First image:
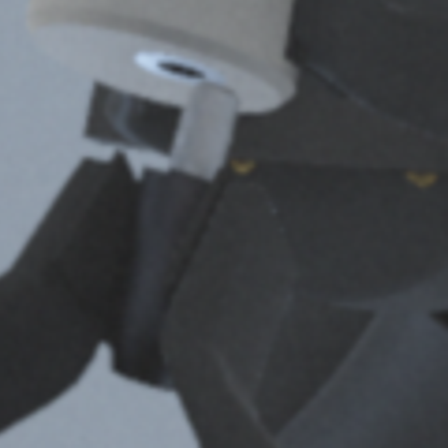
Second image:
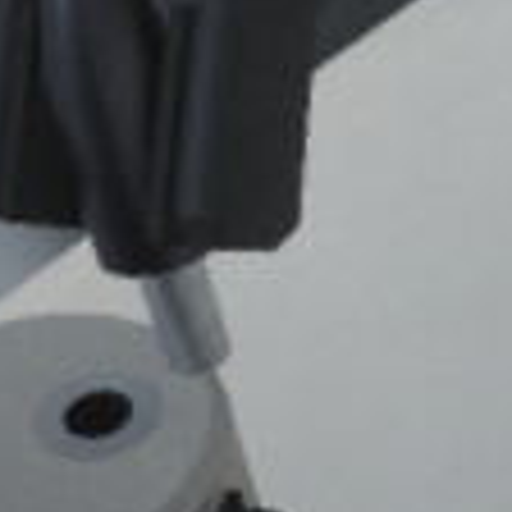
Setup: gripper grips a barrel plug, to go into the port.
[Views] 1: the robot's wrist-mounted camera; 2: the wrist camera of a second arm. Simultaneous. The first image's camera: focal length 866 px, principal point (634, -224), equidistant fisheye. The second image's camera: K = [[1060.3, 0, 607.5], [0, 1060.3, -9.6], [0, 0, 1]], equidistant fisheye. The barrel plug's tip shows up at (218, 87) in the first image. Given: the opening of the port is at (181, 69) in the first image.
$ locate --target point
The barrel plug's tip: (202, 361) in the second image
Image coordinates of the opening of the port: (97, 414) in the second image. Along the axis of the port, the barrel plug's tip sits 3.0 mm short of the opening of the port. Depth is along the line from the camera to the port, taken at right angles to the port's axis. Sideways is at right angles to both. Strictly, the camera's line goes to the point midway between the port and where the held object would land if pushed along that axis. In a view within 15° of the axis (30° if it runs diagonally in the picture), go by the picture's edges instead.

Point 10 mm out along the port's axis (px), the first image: (166, 153)
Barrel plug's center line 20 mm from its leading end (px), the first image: (169, 266)
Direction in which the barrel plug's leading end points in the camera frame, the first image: [0.10, -0.77, 0.63]
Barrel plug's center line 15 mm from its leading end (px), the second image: (147, 194)
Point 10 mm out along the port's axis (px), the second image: (63, 314)
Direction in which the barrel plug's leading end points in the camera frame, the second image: [0.11, 0.95, 0.28]
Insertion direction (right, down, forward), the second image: [0.01, 0.94, 0.34]
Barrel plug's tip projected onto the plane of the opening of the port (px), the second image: (210, 390)
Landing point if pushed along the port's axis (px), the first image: (222, 61)

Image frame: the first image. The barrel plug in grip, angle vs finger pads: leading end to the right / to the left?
Right

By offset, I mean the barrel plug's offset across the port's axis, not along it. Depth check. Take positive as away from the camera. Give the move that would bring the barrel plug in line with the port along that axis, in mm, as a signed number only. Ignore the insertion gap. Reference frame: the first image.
+8.4

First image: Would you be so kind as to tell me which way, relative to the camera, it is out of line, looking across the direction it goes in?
Toward the camera

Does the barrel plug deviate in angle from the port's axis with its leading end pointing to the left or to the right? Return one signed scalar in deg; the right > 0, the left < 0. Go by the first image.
7

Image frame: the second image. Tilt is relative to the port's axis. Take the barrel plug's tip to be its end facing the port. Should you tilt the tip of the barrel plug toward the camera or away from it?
away

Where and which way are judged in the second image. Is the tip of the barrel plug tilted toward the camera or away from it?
toward
